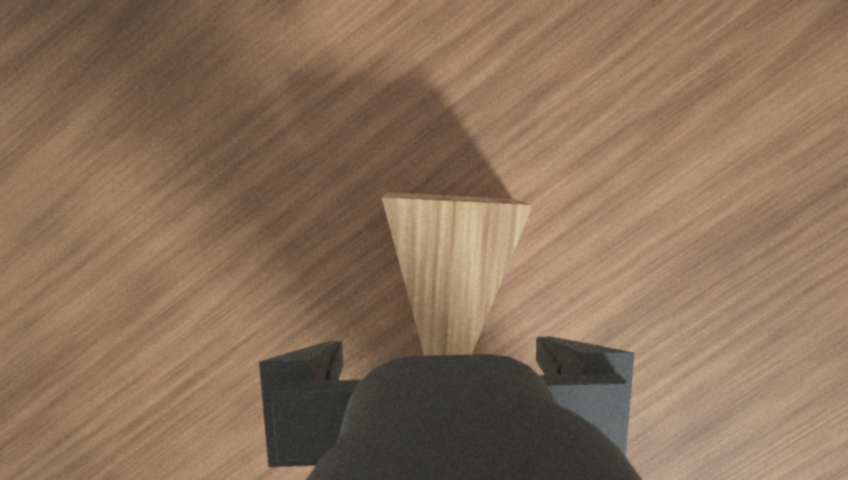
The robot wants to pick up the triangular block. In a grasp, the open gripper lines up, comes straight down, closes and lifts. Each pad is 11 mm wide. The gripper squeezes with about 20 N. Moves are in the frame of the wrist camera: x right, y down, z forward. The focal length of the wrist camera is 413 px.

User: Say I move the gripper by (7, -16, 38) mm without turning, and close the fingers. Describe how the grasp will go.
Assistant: The fingers miss it, and close on air.

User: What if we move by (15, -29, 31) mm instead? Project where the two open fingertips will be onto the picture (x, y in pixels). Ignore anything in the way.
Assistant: (385, 275) and (548, 272)

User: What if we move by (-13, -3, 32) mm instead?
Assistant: (329, 328) and (491, 324)
